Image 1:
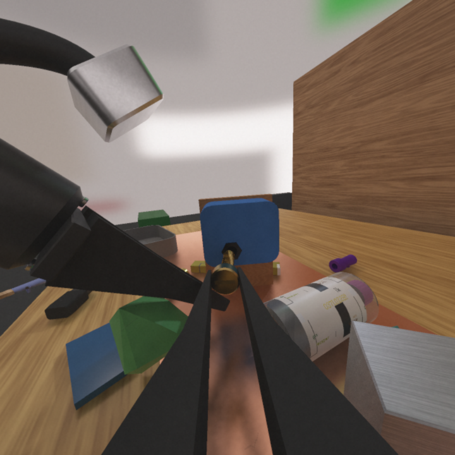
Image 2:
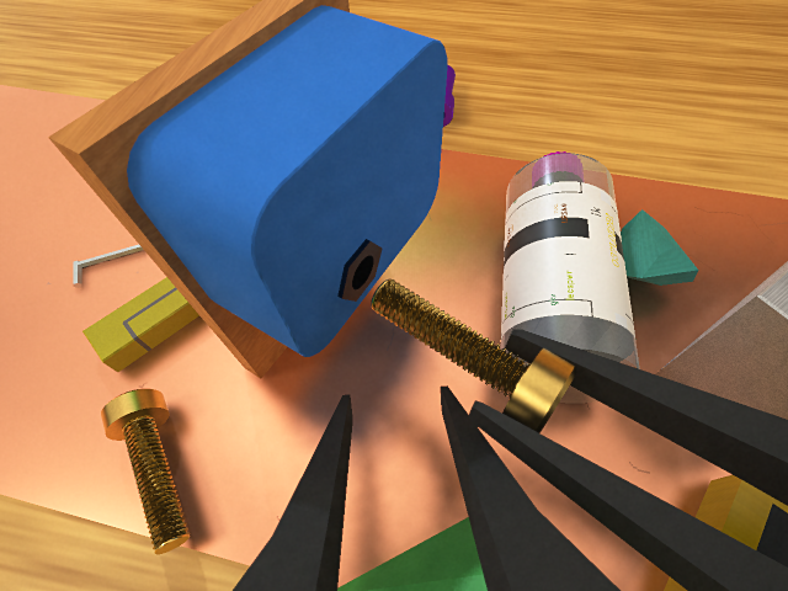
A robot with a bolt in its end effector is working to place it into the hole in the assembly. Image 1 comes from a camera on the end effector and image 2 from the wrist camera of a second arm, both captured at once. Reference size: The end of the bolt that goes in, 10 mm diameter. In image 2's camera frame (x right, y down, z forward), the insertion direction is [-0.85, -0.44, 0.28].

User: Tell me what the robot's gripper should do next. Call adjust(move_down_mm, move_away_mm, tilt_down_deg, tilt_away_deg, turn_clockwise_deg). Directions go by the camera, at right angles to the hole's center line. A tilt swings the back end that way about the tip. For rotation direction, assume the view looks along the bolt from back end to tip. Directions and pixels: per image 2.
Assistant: adjust(-2.8, 1.2, -4, 6, 0)
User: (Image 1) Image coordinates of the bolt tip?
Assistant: x=229, y=255
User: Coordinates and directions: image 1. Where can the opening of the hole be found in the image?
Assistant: x=231, y=251
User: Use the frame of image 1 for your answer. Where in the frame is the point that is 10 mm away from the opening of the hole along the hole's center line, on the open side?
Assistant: x=232, y=255
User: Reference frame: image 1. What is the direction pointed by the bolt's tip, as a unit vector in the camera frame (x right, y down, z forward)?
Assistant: [0.06, -0.18, 0.98]
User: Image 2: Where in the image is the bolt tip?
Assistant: x=382, y=294
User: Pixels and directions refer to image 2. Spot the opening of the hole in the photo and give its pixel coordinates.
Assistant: x=363, y=272
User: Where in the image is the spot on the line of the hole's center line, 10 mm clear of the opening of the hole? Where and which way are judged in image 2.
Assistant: x=394, y=288
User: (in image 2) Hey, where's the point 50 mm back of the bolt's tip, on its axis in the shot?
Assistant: x=554, y=403
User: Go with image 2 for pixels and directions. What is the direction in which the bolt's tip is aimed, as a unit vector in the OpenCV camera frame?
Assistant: [-0.79, -0.48, 0.38]
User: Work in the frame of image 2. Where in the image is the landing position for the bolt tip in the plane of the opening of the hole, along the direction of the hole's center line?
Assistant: x=356, y=281
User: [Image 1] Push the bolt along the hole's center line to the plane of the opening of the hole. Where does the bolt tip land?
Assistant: x=228, y=252
